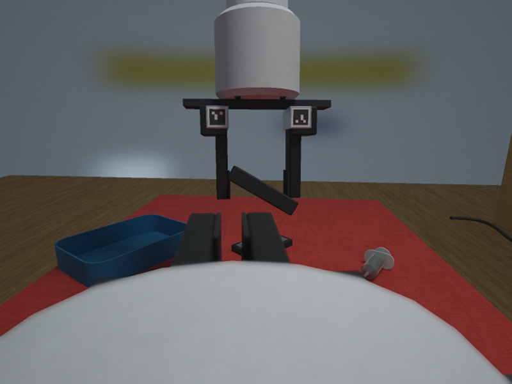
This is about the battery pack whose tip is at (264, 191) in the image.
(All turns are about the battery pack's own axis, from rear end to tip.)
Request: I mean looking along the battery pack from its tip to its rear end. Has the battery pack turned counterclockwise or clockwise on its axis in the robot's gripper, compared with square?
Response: clockwise

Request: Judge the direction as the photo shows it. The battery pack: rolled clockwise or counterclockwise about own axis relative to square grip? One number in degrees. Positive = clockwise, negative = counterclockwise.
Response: 31

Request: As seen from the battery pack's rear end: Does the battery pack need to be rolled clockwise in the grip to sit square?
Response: yes

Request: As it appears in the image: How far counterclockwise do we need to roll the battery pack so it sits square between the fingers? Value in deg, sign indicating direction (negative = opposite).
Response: 31

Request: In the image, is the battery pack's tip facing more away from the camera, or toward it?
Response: toward
